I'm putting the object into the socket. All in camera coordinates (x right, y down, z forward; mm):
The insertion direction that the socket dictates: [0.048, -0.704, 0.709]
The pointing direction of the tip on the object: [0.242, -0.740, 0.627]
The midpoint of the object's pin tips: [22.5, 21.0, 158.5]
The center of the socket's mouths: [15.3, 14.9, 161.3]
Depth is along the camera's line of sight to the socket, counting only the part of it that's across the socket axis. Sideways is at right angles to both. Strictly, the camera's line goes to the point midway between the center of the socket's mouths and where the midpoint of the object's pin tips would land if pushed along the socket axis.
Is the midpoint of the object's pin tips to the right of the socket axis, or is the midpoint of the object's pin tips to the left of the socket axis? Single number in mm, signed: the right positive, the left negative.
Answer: +7.1
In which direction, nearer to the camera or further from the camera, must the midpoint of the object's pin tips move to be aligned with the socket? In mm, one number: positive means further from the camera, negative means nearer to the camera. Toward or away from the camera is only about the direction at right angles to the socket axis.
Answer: -3.2
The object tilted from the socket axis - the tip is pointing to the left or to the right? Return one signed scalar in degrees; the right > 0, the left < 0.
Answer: +12
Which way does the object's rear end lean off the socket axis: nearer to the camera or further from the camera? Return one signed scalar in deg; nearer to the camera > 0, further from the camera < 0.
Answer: -4
